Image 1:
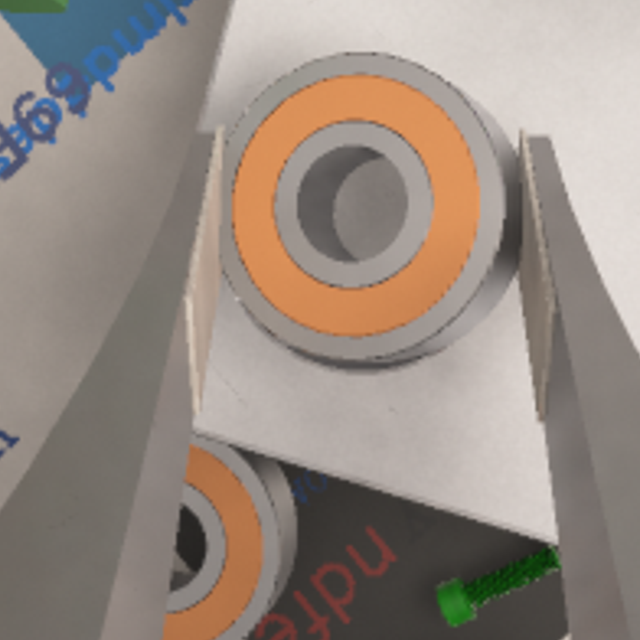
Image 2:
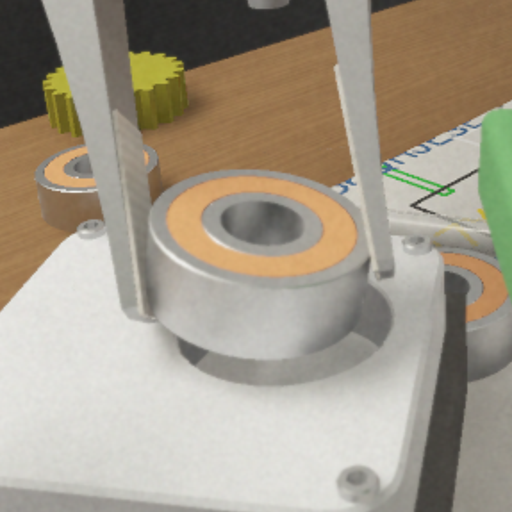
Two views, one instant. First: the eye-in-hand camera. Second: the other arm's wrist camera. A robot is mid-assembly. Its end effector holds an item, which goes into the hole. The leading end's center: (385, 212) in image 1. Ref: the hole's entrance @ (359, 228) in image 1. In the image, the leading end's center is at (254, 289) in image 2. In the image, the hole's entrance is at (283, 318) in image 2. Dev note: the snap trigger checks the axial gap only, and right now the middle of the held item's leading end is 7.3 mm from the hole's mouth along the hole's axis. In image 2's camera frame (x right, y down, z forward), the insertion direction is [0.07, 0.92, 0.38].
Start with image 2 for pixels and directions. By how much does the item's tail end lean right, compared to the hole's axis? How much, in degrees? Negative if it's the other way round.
11
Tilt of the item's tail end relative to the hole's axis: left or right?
Right
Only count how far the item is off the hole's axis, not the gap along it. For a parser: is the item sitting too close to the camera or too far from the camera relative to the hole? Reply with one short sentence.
It is too close to the camera.
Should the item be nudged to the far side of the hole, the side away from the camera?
Yes
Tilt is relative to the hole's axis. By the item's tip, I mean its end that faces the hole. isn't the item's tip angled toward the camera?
no
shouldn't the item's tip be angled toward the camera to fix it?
yes
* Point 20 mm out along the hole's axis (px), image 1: (335, 227)
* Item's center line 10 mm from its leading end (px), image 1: (359, 205)
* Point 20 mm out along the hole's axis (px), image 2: (274, 214)
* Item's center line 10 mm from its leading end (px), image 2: (260, 238)
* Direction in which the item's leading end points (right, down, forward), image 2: [-0.12, 0.89, 0.43]
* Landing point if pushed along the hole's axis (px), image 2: (258, 326)
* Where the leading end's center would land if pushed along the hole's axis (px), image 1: (392, 213)
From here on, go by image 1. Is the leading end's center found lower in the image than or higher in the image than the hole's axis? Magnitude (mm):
Higher, 1.9 mm
